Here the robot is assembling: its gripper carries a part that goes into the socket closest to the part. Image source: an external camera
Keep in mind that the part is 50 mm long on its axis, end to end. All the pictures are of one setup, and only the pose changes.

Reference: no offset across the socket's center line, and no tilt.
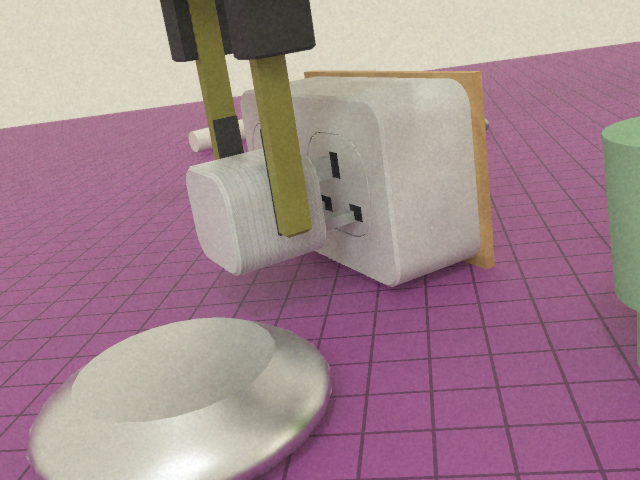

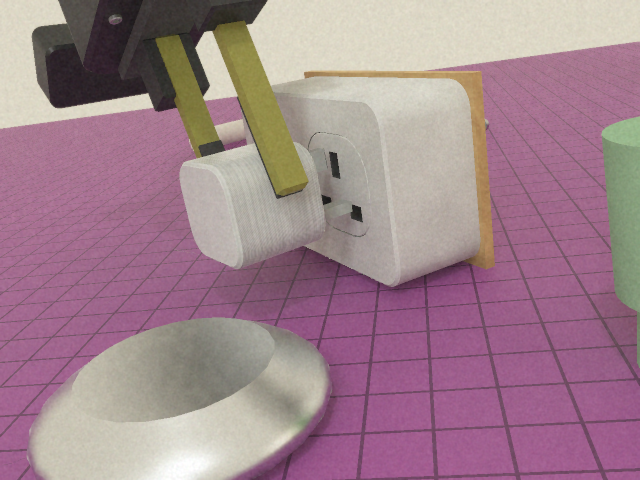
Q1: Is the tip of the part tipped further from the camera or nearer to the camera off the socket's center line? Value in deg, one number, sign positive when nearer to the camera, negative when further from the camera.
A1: -3
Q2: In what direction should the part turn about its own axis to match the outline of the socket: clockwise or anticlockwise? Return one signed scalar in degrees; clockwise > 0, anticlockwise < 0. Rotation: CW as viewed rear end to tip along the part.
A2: 2
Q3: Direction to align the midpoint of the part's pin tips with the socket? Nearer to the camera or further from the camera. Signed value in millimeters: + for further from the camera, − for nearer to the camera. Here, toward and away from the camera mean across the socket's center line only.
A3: 0.9
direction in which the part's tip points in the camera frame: [0.83, -0.30, 0.48]
